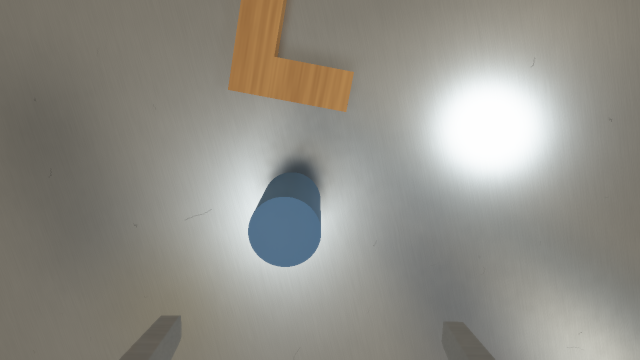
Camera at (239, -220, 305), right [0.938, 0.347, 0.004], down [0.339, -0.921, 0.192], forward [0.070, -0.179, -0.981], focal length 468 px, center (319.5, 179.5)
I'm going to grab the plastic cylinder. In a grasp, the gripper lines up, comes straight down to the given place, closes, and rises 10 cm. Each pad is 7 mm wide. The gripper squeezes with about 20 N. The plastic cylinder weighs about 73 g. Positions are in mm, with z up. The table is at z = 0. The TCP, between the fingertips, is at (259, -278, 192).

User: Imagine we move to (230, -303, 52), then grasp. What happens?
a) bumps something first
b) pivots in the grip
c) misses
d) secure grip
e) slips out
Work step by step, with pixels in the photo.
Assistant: Open fingertips: (190, 222) and (311, 225)
Their height above the table: 52 mm
Way in: a finger hits the plastic cylinder at (318, 231).
Answer: a
